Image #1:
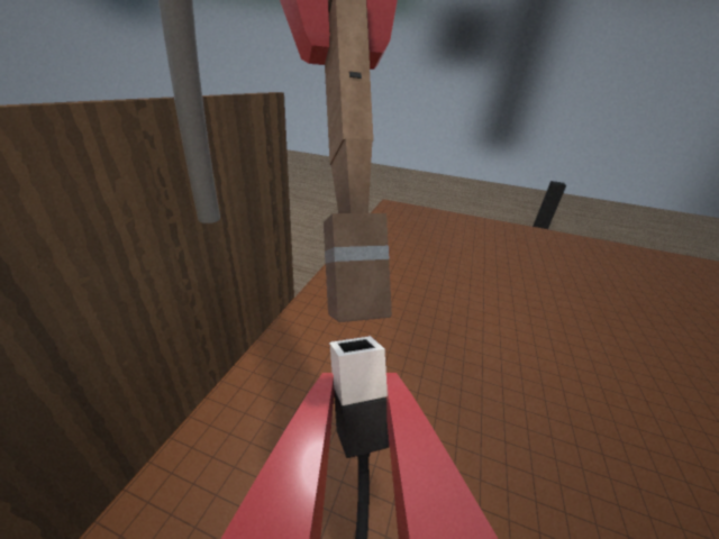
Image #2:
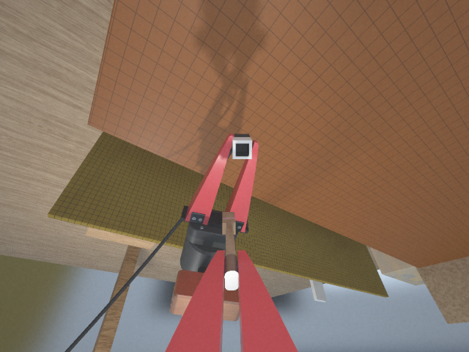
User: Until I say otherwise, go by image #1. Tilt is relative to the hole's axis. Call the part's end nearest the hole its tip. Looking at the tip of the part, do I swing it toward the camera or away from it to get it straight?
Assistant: Away
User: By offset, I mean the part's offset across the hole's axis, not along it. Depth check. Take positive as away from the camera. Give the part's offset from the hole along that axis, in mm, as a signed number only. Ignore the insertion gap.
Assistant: -61
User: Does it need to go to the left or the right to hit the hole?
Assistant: left
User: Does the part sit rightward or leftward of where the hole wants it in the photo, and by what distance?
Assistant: Rightward, 1 mm
